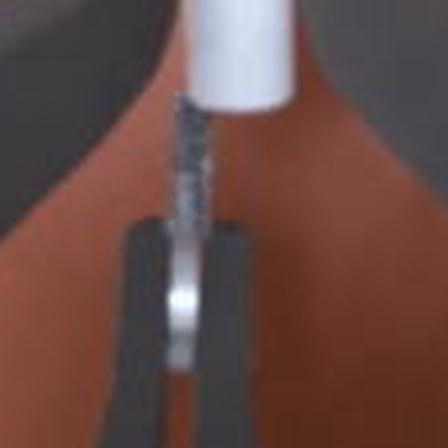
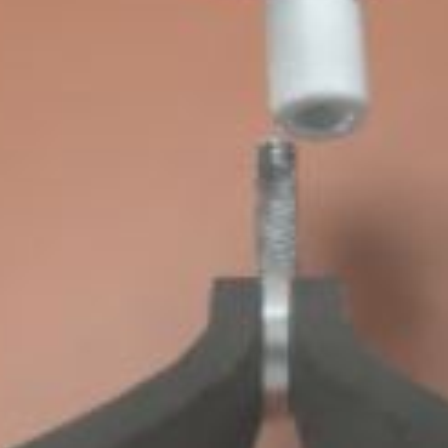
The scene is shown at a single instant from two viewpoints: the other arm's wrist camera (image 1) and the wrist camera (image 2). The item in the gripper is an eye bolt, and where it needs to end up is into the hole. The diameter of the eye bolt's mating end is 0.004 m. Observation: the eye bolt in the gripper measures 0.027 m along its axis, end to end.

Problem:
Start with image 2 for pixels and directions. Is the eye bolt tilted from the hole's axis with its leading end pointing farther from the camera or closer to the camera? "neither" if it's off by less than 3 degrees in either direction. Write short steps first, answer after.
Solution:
If it were straight, the eye bolt would be seen about 61° from end-on
It's seen about 62° from end-on
Its tail end leans 62 - 61 = 1° farther from the camera, so its leading end points closer to the camera
Answer: neither
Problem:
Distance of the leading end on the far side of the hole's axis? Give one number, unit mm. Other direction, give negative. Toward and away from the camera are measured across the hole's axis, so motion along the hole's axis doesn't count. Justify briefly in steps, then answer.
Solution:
Image 2: leading end at (276, 147), hole at (321, 119)
Image 1: leading end at (193, 87), hole at (240, 97)
Let g be the gap along the axis, d the offset away from image 2's camera, and s the offset to the right in image 2
s ≈ -4.4 mm
In image 2 it looks 2.3 mm out along the axis: 0.87 g + 0.49 d + 0.01 s = 2.3
In image 1 it looks -1.0 mm out along the axis: 0.96 g - 0.27 d + 0.01 s = -1.0
Solving: g = 0.2 mm, d = 4.4 mm
Answer: +4.4
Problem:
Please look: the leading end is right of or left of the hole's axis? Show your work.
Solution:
Leading end at (276, 147), hole at (321, 119)
Gap along the axis ≈ 0.2 mm
Pushed straight in, it lands at (275, 144)
Its miss has a component of 47.0 px left
Scale that way ≈ 10.6 px/mm
Offset = 47.0 / 10.6 = 4.4 mm
Answer: left
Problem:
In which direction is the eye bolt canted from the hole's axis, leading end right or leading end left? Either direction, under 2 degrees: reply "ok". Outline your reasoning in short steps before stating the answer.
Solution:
Leading end at (276, 147)
20 mm back along its center line: (277, 342)
If it were straight, that would be at (288, 341)
The difference has a component of 10.8 px left
At about 11.06 px/mm, that's 10.8 / 11.06 = 1.0 mm
Its tail end leans asin(1.0 / 20) = 3° that way, so its leading end points right
Answer: right
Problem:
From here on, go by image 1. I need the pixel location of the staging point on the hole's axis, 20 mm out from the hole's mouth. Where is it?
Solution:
(242, 315)
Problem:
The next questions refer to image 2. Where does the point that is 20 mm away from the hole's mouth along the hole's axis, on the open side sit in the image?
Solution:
(336, 316)
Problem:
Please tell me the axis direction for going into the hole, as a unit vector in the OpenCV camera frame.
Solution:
[-0.07, -0.91, 0.41]
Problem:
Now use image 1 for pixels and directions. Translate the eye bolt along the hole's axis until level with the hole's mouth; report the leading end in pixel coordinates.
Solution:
(193, 84)
